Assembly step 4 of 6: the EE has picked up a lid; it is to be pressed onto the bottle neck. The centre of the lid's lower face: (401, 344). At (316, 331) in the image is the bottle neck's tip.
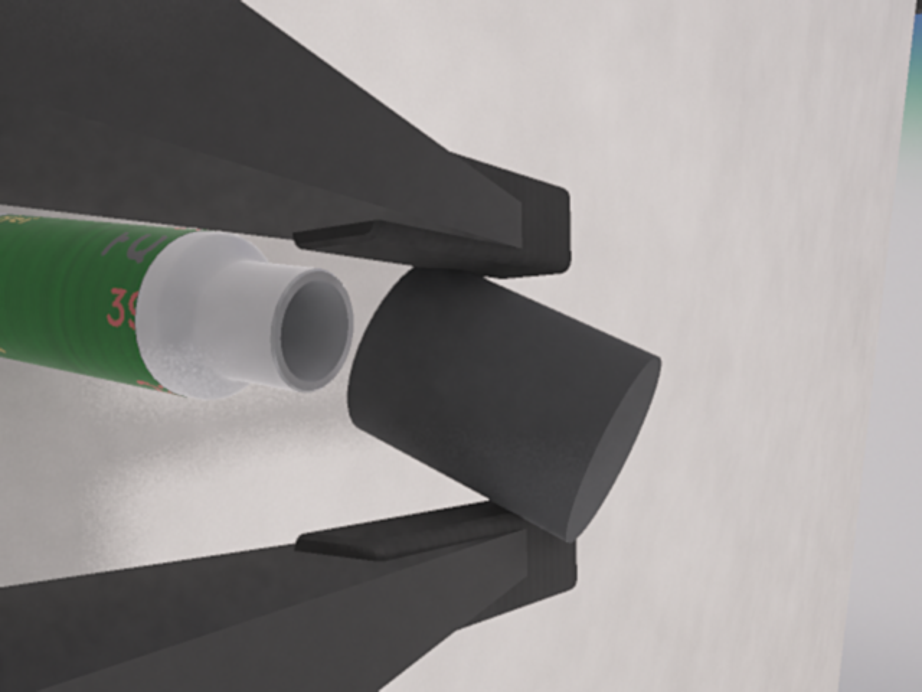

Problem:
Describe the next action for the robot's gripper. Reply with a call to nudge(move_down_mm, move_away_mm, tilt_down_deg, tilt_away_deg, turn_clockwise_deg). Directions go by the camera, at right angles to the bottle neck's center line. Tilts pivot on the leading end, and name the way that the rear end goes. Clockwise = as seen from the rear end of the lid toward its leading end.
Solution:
nudge(0.0, 2.3, -16, -11, 0)

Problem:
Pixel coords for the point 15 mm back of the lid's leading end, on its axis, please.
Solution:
(519, 402)

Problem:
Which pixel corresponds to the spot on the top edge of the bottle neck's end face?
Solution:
(325, 269)

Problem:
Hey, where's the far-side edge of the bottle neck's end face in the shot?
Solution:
(354, 336)

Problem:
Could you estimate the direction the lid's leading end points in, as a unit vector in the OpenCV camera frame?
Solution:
[-0.85, -0.41, 0.34]

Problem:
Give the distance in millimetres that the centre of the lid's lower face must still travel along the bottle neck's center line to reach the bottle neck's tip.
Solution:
14.3 mm

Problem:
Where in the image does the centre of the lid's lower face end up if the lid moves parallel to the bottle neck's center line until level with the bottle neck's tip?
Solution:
(303, 329)

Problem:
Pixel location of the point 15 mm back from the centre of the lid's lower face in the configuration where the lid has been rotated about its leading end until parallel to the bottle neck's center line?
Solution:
(520, 361)
